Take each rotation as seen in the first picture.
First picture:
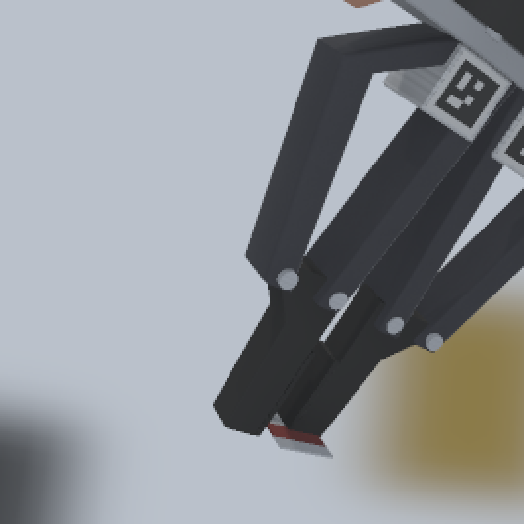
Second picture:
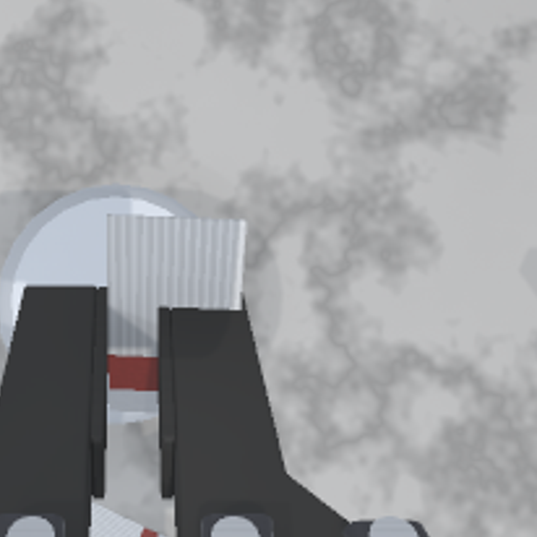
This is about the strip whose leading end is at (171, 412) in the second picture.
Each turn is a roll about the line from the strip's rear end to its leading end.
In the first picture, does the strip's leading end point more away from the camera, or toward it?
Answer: Toward
